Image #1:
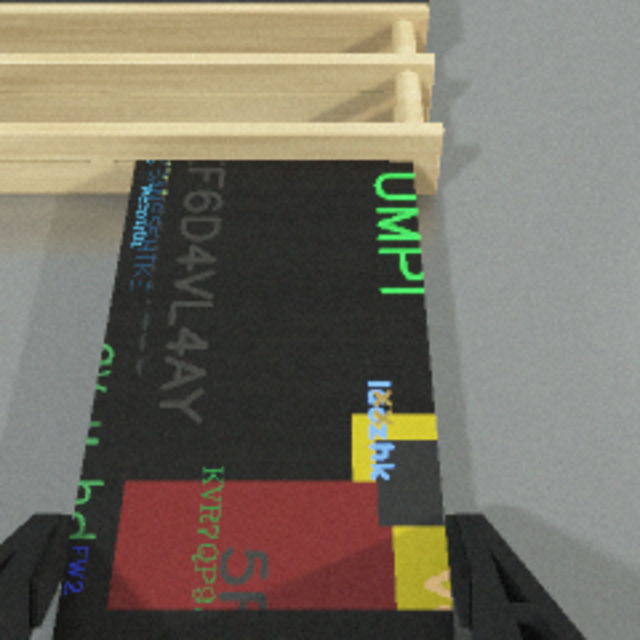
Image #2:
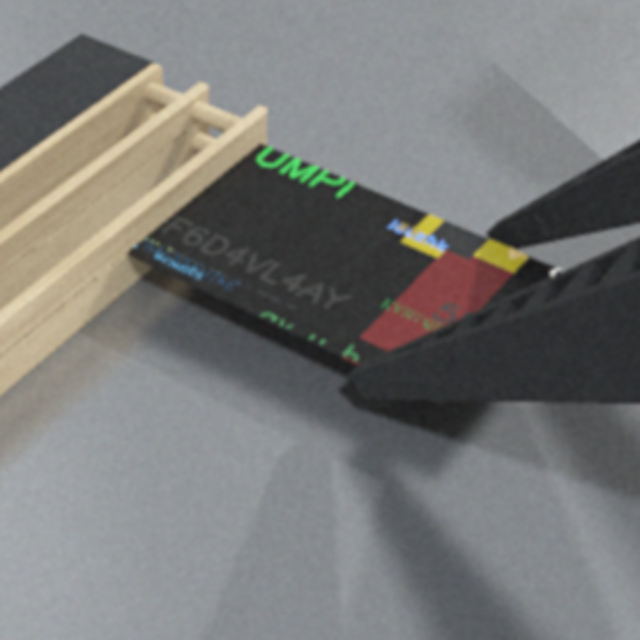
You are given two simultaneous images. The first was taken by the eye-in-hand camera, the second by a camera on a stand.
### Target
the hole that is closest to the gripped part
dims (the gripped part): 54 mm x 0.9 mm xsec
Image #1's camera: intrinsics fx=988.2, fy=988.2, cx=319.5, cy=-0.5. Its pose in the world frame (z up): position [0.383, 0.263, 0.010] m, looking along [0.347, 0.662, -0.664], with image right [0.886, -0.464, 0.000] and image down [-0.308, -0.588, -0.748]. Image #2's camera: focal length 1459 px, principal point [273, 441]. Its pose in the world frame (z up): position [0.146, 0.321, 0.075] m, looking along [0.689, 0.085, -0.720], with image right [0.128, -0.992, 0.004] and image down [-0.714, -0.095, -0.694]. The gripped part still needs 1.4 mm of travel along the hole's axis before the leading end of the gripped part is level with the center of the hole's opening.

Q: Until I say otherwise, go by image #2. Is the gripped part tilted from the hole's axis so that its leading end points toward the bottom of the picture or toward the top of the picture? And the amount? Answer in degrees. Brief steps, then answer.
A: Leading end at [196, 196]
50 mm back along its center line: [368, 273]
If it were straight, that would be at [368, 271]
The difference has a component of 1.2 px toward the bottom of the picture
At about 4.36 px/mm, that's 1.2 / 4.36 = 0.3 mm
Its back end leans asin(0.3 / 50) = 0° that way
=> 0°
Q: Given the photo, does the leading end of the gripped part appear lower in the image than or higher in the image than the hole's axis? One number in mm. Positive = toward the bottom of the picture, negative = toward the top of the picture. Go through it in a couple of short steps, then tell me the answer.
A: Leading end at [196, 196], hole at [180, 210]
Gap along the axis ≈ 1.4 mm
Pushed straight in, it lands at [191, 194]
Its miss has a component of 19.0 px toward the top of the picture
Scale that way ≈ 4.12 px/mm
Offset = 19.0 / 4.12 = 4.6 mm
=> -4.6
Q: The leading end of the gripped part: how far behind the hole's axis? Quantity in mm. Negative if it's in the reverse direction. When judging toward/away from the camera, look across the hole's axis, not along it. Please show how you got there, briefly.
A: Image #2: leading end at [196, 196], hole at [180, 210]
Image #1: leading end at [274, 162], hole at [251, 162]
Let g be the gap along the axis, d the offset away from image #2's camera, and s the offset downward in image #2
s ≈ -4.6 mm
In image #2 it looks 2.3 mm out along the axis: 0.86 g + 0.51 d = 2.3
In image #1 it looks 4.5 mm across the axis (right is positive): 0.78 d - 0.63 s = 4.5
Solving: g = 1.5 mm, d = 2.1 mm
=> 2.1
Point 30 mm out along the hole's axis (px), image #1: [242, 297]
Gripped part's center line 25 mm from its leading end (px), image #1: [269, 274]
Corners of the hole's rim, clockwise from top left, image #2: [112, 263], [242, 156], [242, 160], [112, 267]
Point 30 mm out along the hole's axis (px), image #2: [281, 254]
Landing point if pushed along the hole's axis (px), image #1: [274, 156]
